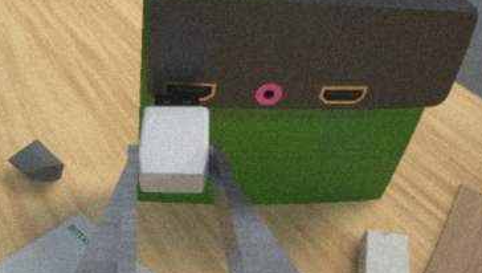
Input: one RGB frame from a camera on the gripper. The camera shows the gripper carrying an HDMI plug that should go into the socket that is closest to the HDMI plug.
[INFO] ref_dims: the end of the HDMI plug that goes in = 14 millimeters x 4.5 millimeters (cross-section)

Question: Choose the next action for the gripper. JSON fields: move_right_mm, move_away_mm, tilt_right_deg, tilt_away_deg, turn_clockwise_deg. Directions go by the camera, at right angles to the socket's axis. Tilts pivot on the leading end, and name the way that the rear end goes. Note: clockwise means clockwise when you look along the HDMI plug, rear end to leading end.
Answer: {"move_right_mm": 3.7, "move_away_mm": -2.8, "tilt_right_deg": 2, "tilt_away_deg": 1, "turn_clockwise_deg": 5}
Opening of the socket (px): (188, 91)
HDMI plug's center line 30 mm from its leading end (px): (172, 167)
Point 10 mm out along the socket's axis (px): (189, 111)

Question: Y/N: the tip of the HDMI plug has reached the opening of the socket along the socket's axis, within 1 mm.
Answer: Yes
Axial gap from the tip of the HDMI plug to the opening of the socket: 0.4 mm
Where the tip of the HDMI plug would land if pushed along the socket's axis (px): (177, 98)
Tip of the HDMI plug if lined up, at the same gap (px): (188, 92)
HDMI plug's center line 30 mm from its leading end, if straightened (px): (176, 168)
